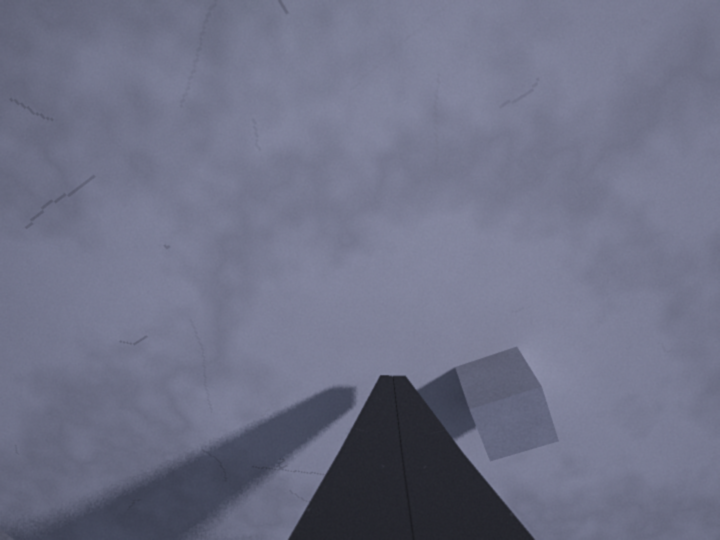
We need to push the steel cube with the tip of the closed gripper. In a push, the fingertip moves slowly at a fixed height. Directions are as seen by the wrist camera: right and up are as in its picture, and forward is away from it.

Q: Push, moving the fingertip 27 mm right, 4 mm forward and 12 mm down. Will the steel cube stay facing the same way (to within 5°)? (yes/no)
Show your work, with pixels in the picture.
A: The push goes from [392, 384] to [477, 418].
In the picture, it goes mostly right.
The center of mass is at [504, 401].
The push's line passes below the center of mass.
Pushing right, below the center of mass, turns it counterclockwise.
Answer: no

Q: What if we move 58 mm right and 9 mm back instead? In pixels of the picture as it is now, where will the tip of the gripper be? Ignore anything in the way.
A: [598, 392]

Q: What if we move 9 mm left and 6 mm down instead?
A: [362, 404]
